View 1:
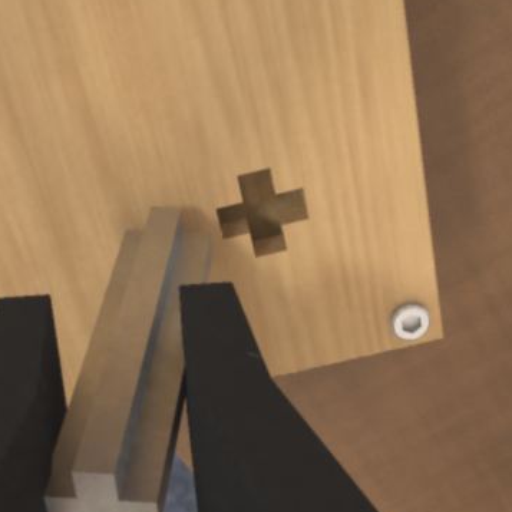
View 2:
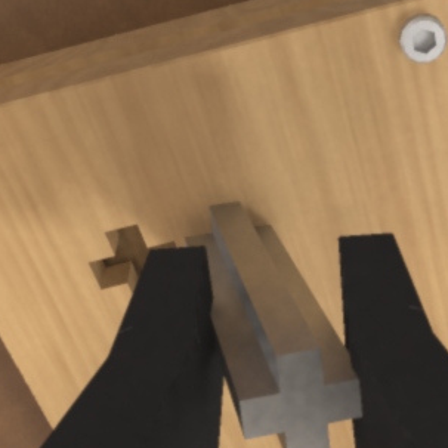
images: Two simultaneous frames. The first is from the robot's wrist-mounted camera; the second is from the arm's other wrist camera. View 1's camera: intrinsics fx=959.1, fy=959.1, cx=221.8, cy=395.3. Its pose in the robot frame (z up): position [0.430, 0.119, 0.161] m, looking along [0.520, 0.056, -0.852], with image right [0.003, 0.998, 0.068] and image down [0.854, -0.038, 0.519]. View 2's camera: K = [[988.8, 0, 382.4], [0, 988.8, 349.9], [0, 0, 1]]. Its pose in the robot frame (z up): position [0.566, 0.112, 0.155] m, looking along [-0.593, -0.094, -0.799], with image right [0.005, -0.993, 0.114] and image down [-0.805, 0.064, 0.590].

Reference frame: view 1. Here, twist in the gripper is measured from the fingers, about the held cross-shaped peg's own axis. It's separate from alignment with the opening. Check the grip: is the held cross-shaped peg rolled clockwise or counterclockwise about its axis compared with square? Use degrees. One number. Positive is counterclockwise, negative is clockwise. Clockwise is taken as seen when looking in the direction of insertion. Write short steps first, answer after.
Across its tip, its midline runs from [126, 243] to [211, 245]
Square in the fingers, that would run from [126, 242] to [211, 246]
So it's rolled about 1° counterclockwise
Answer: 1
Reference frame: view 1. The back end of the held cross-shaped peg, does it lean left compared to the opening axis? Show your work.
Tip at [169, 244]
50 mm back along its center line: [109, 478]
If it were straight, that would be at [178, 415]
The difference has a component of 84.2 px left
At about 8.64 px/mm, that's 84.2 / 8.64 = 9.7 mm
Its back end leans asin(9.7 / 50) = 11° that way, so its tip points right
Answer: Yes
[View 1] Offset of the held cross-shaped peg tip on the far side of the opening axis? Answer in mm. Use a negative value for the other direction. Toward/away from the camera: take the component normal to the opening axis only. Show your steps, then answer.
View 1: tip at [169, 244], opening at [262, 213]
View 2: tip at [229, 245], opening at [137, 265]
Let g be the gap along the axis, d the offset away from view 1's camera, and s the offset to the right in view 1
s ≈ -15.3 mm
In view 1 it looks 0.3 mm out along the axis: 0.37 g + 0.92 d + 0.13 s = 0.3
In view 2 it looks -5.6 mm out along the axis: 0.53 g - 0.77 d + 0.35 s = -5.6
Solving: g = 2.0 mm, d = 1.7 mm
Answer: 1.7
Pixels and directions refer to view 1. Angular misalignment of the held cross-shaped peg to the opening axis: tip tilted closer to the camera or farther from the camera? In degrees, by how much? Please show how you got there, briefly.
Tip at [169, 244]
50 mm back along its center line: [109, 478]
If it were straight, that would be at [178, 415]
The difference has a component of 58.7 px farther from the camera
At about 7.22 px/mm, that's 58.7 / 7.22 = 8.1 mm
Its back end leans asin(8.1 / 50) = 9° that way, so its tip points closer to the camera
Answer: Closer, 9°
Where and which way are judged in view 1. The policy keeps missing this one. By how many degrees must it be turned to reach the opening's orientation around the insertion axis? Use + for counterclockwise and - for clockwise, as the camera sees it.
11°
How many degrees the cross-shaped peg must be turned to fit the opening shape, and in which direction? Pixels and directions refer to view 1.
11° counterclockwise
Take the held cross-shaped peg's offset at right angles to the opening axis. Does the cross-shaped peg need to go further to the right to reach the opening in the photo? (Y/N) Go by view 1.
Y
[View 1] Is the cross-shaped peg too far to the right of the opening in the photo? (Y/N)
N
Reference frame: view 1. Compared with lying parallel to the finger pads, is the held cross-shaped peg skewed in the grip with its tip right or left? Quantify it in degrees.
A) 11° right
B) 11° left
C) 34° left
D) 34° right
A
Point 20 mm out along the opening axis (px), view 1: [277, 265]
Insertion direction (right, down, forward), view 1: [-0.07, -0.52, 0.85]
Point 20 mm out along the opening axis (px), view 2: [125, 339]
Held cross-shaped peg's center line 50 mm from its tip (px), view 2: [294, 386]
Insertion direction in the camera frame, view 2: [-0.11, -0.59, 0.80]
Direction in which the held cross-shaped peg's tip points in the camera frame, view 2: [-0.28, -0.41, 0.87]
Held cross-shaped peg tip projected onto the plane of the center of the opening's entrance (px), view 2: [229, 239]
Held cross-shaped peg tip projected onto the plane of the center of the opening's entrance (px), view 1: [168, 239]
